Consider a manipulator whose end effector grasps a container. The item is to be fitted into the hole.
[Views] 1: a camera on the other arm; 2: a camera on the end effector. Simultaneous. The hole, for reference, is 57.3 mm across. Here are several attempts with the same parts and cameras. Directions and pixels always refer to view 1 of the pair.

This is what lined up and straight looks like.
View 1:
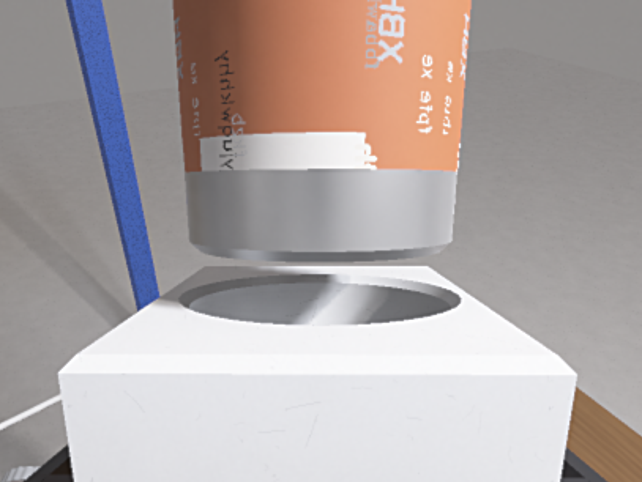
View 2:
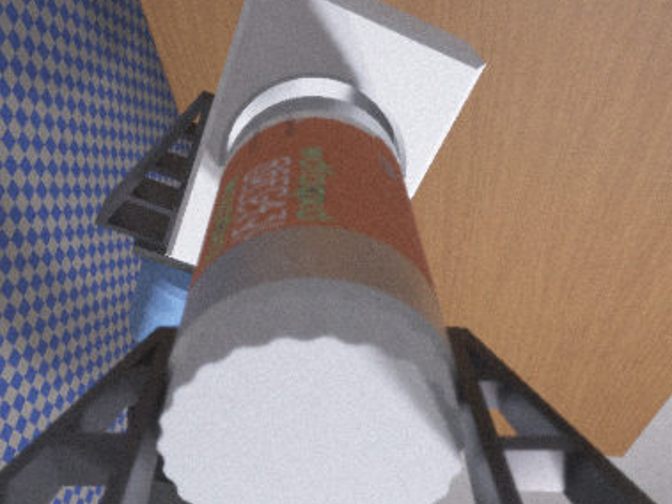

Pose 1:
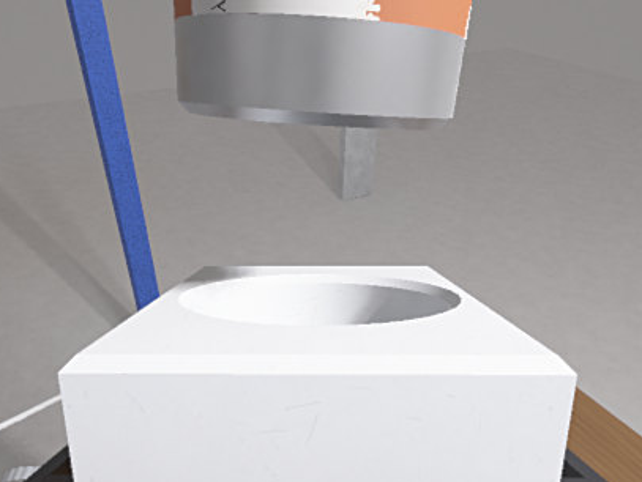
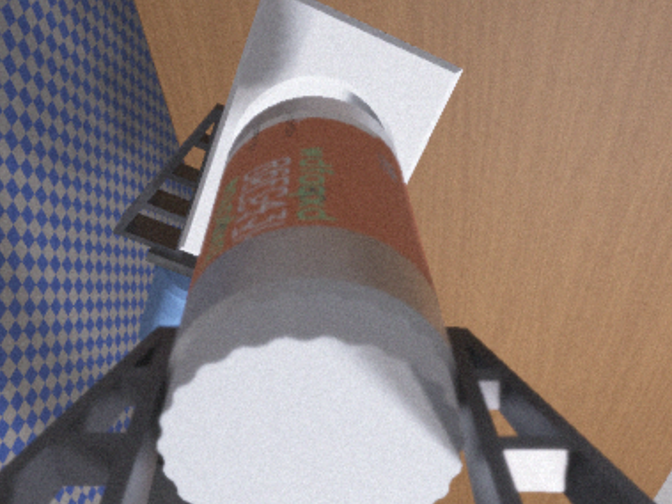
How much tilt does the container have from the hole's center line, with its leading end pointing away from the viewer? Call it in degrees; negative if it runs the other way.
8

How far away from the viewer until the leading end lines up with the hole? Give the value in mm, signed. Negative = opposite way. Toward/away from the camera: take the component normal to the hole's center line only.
-2.8

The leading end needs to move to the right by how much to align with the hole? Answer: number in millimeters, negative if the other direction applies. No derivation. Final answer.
1.2
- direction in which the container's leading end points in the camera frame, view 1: [-0.06, 0.89, 0.45]

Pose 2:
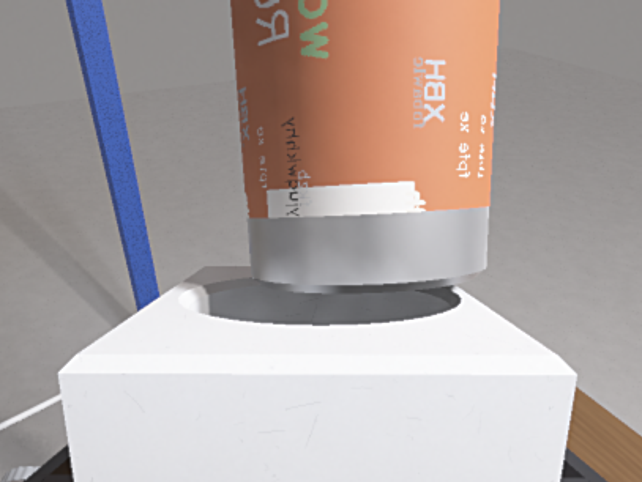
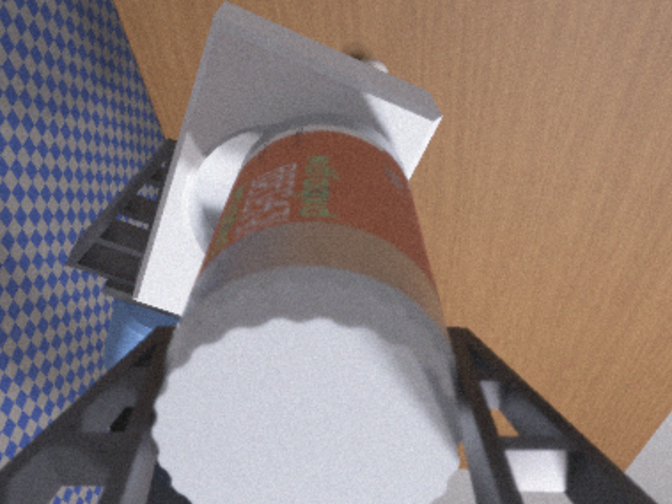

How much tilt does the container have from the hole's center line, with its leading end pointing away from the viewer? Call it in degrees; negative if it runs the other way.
-1

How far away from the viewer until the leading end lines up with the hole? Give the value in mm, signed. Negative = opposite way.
-13.1

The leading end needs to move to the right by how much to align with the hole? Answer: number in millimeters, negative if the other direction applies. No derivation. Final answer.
-10.7
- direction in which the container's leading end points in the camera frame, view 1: [0.05, 0.95, 0.30]

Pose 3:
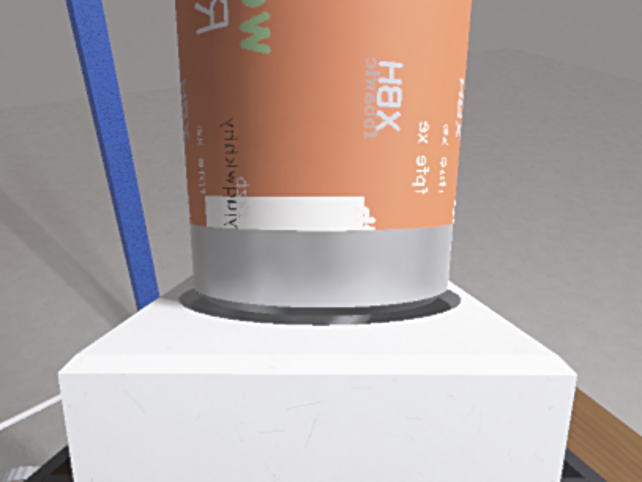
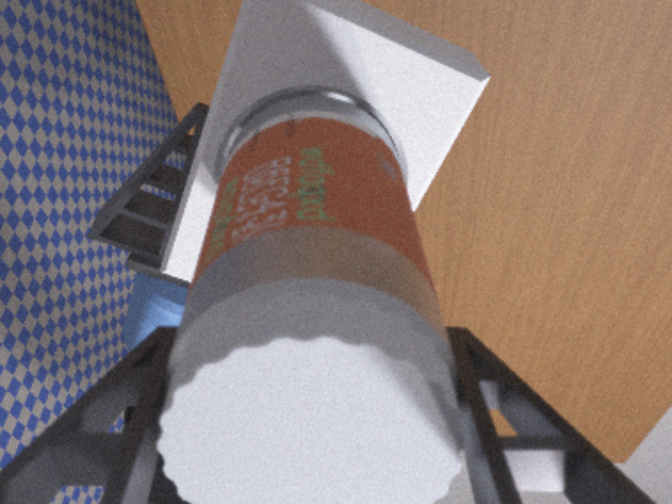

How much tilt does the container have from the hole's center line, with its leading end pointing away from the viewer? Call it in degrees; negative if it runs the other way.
0

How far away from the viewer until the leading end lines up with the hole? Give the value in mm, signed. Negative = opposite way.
-1.0

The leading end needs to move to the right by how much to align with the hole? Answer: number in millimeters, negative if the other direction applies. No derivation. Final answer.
-0.1
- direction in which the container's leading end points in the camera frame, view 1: [0.00, 0.95, 0.32]

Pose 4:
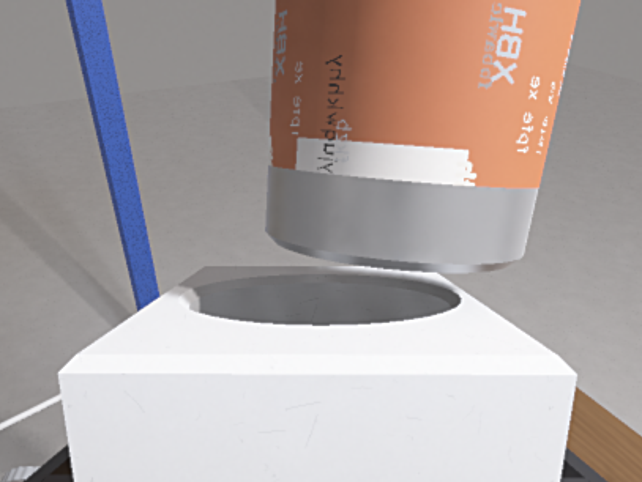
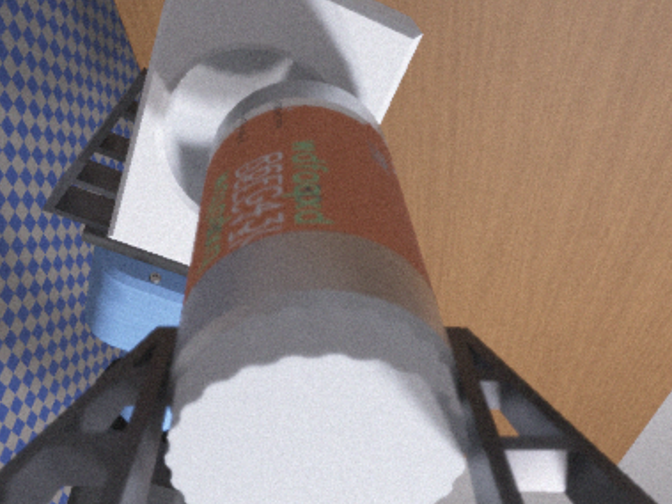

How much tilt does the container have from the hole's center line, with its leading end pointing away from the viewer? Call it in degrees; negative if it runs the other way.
4

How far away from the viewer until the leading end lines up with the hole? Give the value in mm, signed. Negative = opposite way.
-3.7

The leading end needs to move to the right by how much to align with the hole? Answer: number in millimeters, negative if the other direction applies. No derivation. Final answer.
-15.3
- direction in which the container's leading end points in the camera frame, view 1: [-0.07, 0.92, 0.38]

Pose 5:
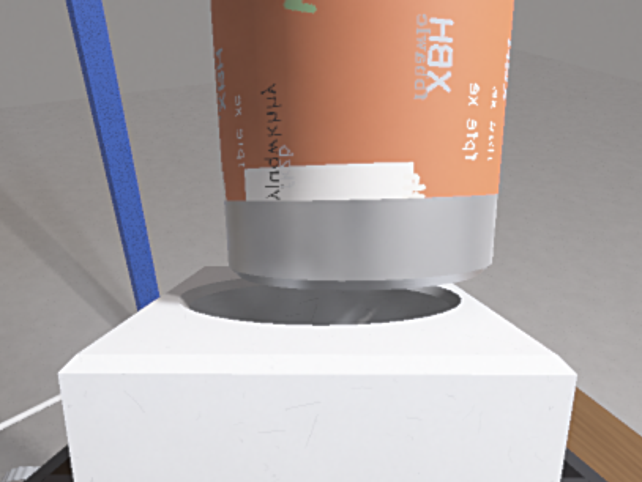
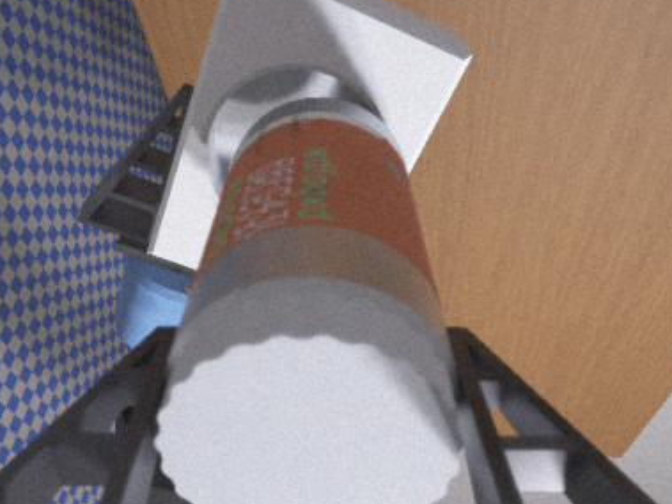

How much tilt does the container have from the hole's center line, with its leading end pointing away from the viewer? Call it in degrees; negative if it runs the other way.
0

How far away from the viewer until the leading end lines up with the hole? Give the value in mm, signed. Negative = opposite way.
0.8

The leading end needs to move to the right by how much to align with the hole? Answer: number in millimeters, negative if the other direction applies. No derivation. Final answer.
-8.3
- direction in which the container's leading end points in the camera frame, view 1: [0.03, 0.95, 0.32]
